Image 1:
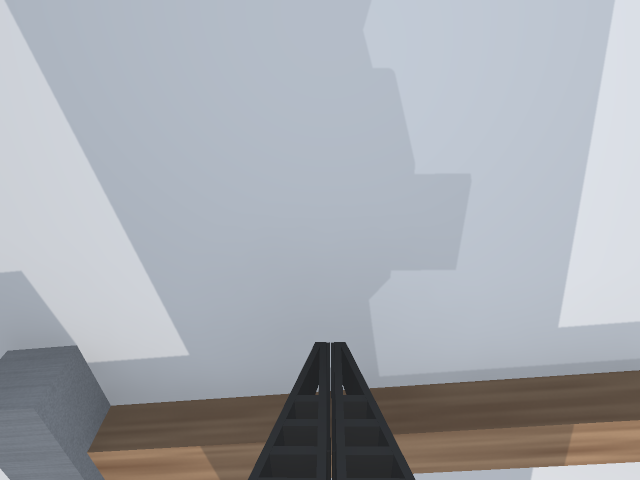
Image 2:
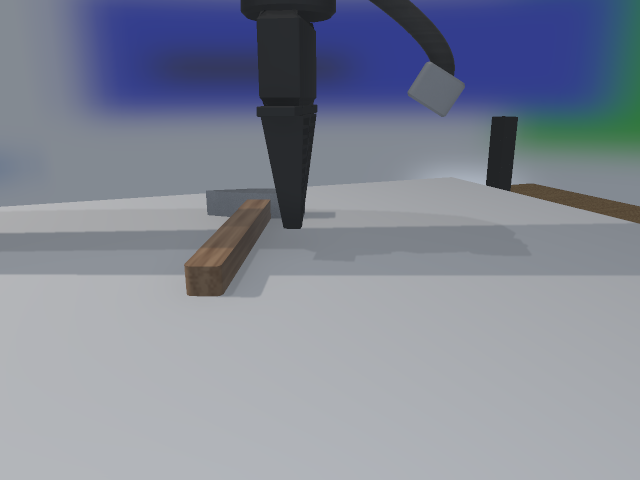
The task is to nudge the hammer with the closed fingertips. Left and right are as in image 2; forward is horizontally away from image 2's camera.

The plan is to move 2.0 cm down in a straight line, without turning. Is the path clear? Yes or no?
No
